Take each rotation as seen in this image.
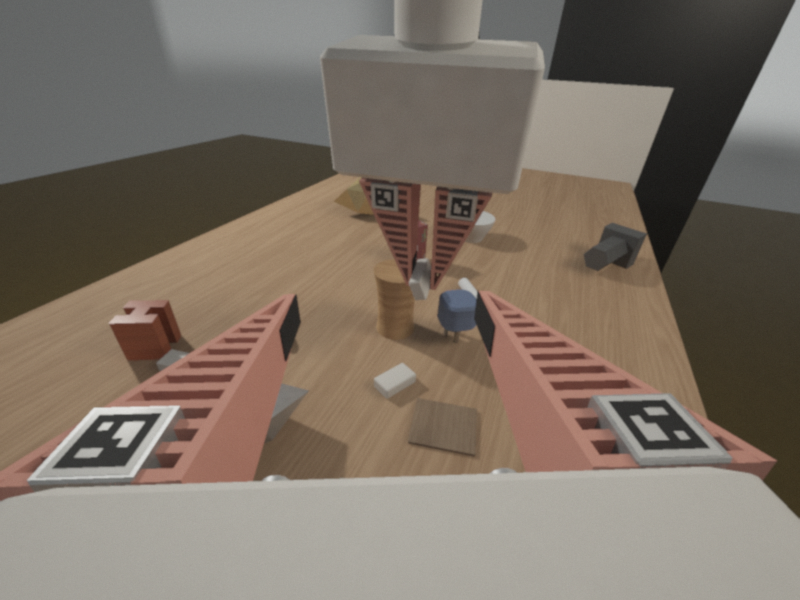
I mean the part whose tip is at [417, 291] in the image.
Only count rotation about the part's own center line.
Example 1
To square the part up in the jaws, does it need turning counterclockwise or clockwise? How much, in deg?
clockwise, 19 degrees
